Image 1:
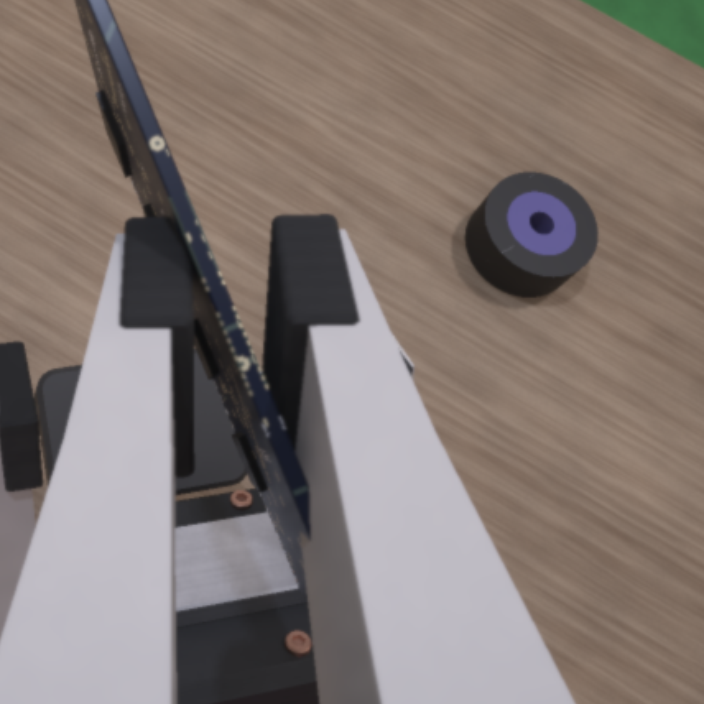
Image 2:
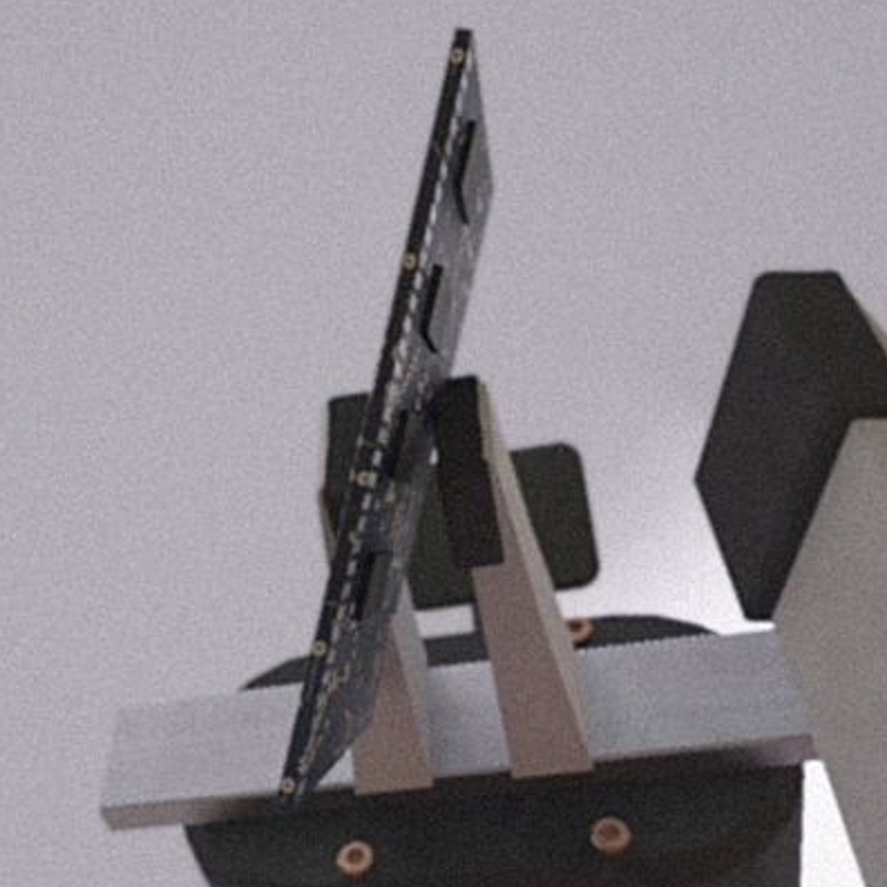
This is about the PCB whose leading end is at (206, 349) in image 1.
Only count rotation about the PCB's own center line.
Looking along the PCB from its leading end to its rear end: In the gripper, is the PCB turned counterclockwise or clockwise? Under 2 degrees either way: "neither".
clockwise

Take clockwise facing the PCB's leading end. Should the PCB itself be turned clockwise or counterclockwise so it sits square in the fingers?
counterclockwise

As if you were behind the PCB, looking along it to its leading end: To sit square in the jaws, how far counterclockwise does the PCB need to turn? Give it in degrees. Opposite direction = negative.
-21

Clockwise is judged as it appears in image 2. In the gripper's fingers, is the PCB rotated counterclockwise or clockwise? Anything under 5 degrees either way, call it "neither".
clockwise
